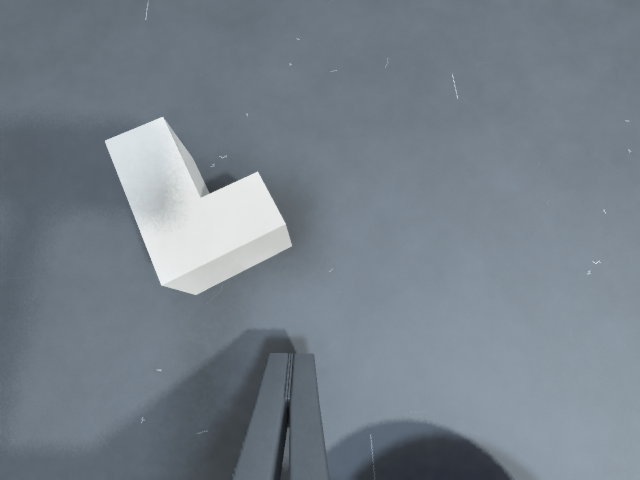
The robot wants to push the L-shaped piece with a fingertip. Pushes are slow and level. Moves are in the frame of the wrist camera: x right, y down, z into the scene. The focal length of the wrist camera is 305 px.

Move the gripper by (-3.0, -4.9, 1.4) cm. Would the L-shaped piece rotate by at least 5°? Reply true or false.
false

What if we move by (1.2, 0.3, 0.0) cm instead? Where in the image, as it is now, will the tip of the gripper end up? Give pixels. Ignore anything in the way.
(321, 376)

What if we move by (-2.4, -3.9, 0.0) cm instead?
(234, 275)
